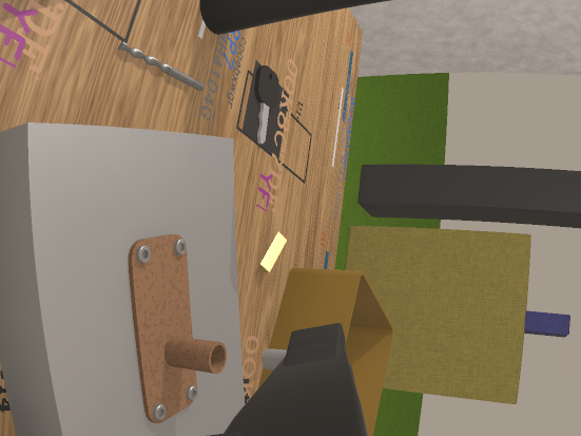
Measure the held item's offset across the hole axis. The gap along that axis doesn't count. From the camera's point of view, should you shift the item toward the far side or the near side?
The near side
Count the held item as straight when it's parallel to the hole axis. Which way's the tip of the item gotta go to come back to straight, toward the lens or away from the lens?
Toward
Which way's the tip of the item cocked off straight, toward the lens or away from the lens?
Away
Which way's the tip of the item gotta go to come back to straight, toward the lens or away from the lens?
Toward
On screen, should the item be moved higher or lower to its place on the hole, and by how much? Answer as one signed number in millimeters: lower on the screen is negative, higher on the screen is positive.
-2.2 mm
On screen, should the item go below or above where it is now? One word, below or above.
below
